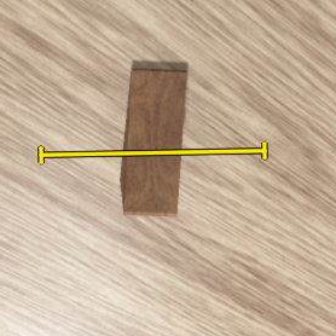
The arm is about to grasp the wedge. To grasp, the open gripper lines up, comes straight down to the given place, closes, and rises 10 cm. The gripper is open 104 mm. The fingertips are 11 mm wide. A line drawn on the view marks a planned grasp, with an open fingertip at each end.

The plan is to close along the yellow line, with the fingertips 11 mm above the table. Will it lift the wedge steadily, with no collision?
Yes
